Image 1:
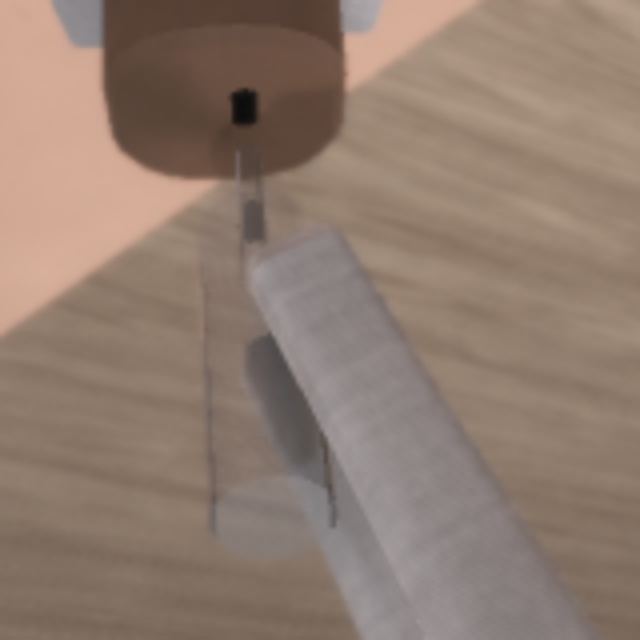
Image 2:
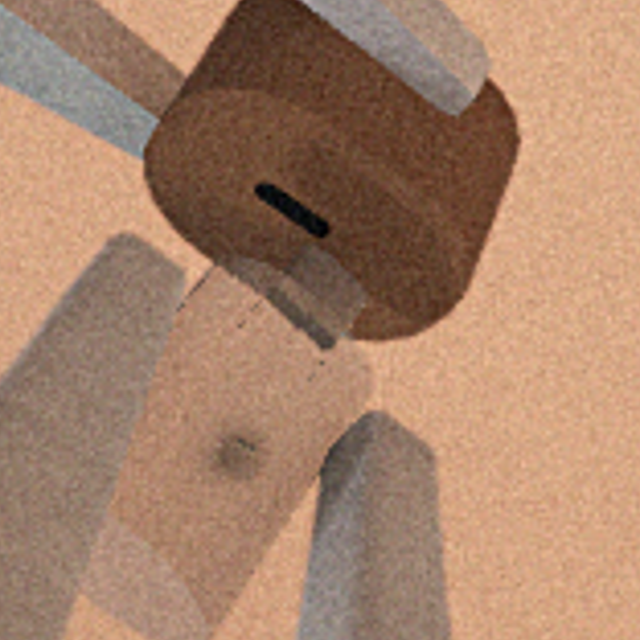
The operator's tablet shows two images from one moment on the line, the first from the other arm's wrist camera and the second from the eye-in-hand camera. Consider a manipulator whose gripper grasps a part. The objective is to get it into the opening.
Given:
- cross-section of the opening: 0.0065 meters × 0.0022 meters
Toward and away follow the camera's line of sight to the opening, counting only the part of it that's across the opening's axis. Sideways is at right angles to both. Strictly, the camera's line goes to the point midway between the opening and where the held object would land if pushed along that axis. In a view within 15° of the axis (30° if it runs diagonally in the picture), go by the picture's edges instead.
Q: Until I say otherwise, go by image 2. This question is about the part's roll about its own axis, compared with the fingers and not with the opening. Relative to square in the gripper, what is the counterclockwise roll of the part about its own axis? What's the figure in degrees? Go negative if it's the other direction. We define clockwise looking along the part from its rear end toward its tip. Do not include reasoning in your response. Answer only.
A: 0
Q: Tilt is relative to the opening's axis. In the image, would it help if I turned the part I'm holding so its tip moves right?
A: No
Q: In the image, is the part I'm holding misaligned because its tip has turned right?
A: Yes
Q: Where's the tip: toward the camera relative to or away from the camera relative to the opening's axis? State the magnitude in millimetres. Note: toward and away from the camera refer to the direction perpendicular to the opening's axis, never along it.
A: 1 mm away
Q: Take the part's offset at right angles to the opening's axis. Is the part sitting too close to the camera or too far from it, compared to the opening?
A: Too far
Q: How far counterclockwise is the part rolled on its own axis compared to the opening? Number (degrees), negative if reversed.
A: -3
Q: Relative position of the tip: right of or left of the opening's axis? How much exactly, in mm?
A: 5 mm right
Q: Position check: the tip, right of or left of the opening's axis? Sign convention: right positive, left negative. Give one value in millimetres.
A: 5
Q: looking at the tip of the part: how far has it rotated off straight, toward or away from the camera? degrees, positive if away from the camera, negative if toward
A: +3°
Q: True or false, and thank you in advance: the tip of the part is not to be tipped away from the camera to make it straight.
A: True
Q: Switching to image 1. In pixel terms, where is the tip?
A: (247, 164)
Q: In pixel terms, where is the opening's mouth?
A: (244, 107)
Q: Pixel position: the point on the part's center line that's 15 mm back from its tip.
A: (259, 328)
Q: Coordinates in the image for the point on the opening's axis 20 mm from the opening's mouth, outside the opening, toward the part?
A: (259, 350)
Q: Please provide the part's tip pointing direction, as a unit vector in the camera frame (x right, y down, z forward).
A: [-0.04, -0.74, 0.67]
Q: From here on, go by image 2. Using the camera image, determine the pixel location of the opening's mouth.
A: (293, 209)
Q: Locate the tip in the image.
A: (335, 272)
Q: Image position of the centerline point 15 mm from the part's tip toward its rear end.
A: (234, 406)
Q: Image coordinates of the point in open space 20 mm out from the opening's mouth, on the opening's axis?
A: (186, 415)
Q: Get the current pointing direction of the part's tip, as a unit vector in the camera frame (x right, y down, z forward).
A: [0.38, -0.55, 0.74]
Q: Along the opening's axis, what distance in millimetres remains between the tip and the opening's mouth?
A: 3 mm
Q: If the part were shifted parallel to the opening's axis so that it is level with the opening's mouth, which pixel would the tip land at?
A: (347, 247)
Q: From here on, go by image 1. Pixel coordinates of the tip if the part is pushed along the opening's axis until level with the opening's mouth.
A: (245, 135)
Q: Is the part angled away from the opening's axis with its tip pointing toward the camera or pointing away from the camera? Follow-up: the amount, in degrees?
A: 9 degrees away
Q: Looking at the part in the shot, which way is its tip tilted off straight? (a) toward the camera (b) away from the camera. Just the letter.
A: b
